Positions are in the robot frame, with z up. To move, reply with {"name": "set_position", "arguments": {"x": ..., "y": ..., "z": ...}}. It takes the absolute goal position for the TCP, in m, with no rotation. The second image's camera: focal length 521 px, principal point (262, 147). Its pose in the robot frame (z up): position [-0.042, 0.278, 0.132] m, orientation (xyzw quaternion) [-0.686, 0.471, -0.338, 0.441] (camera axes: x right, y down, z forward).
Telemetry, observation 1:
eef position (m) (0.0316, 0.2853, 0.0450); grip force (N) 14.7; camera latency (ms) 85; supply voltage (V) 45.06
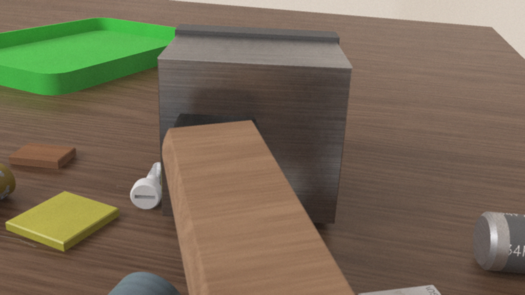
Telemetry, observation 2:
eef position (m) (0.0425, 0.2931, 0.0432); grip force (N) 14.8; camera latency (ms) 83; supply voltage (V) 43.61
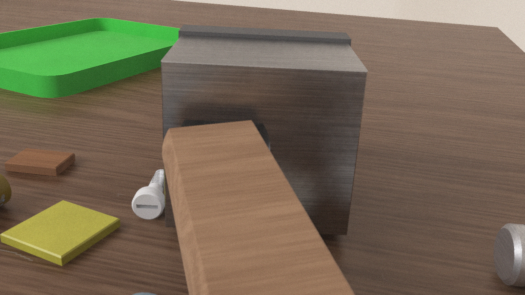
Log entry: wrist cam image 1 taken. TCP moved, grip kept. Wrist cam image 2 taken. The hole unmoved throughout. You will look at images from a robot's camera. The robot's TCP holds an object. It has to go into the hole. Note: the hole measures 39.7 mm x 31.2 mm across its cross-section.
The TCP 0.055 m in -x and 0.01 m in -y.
{"name": "set_position", "arguments": {"x": -0.0125, "y": 0.2831, "z": 0.0432}}
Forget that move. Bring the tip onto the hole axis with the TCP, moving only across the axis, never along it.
{"name": "set_position", "arguments": {"x": 0.0437, "y": 0.2897, "z": 0.0391}}
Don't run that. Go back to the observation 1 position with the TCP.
{"name": "set_position", "arguments": {"x": 0.0316, "y": 0.2853, "z": 0.0450}}
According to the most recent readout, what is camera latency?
83 ms
